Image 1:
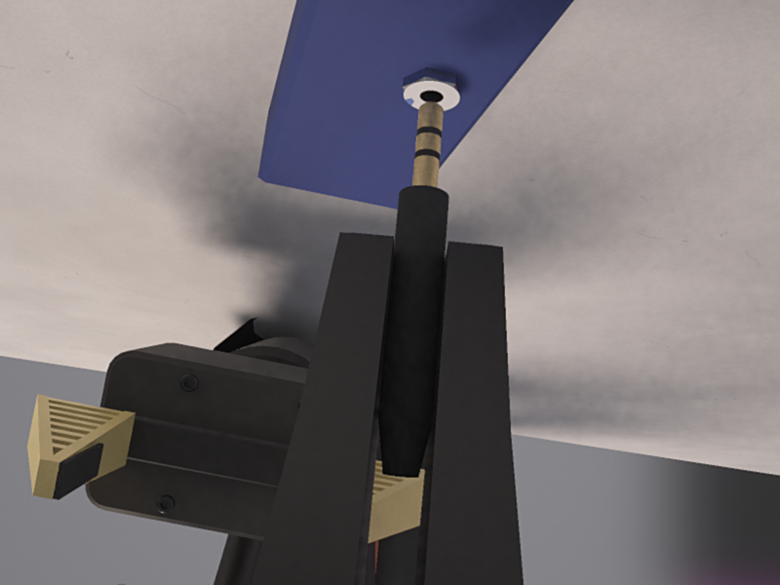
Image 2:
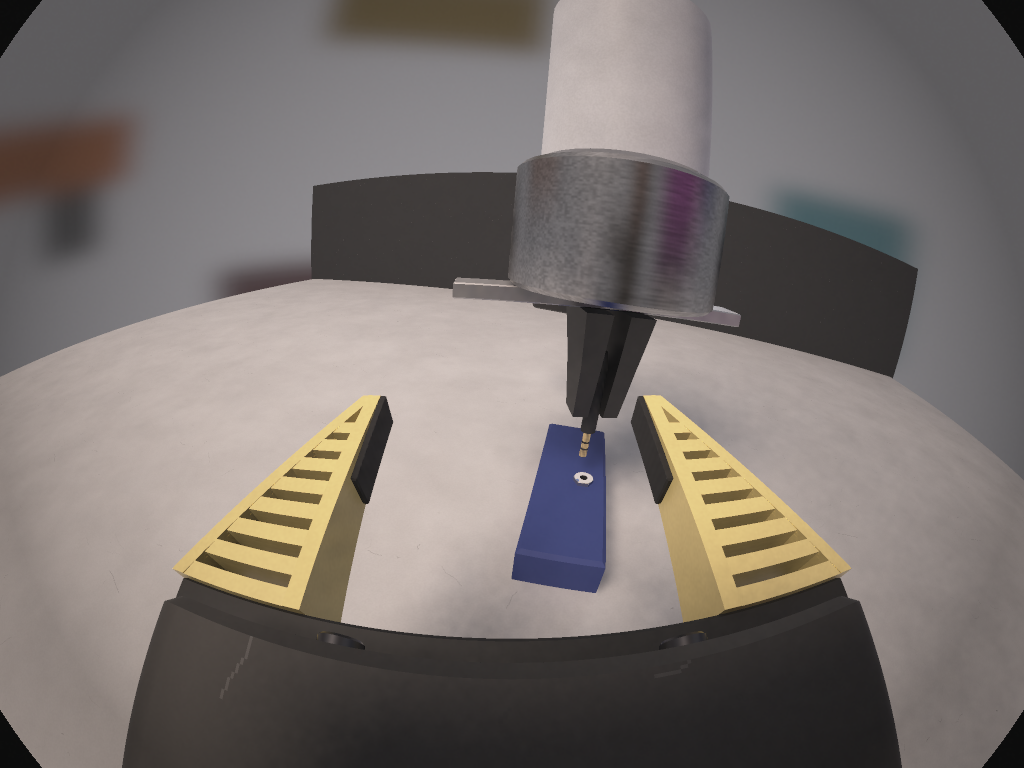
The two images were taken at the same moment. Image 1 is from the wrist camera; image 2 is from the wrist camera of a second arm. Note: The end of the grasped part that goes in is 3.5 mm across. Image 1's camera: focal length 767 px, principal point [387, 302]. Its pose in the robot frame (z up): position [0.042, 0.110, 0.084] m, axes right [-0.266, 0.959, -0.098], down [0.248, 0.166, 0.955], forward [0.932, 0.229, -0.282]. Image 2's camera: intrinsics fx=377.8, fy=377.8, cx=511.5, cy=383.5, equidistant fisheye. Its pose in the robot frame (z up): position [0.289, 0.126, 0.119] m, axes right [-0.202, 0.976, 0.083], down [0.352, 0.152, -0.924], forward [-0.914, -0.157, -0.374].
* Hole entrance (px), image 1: [431, 96]
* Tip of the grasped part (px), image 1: [431, 106]
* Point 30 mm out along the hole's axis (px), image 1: [414, 279]
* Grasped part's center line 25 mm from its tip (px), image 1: [417, 271]
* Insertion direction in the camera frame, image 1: [0.10, -0.95, 0.28]
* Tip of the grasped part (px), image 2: [582, 456]
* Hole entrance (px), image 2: [583, 477]
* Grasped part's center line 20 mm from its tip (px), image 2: [590, 418]
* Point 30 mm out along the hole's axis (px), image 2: [595, 420]
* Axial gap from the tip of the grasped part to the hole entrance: 6.6 mm
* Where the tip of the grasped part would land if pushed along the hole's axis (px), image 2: [580, 467]
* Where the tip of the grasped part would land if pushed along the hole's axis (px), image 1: [435, 66]

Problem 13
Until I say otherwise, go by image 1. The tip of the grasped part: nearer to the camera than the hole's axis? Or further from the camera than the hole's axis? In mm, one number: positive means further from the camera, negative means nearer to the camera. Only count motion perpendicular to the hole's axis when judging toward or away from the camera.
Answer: -8.2

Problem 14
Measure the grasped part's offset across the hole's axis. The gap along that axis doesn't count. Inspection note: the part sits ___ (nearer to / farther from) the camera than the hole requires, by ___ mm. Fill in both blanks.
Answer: Nearer to, 8.2 mm

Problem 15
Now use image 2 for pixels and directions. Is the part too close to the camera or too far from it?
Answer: Too far

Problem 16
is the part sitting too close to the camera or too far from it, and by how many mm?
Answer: too far from the camera, 7.7 mm
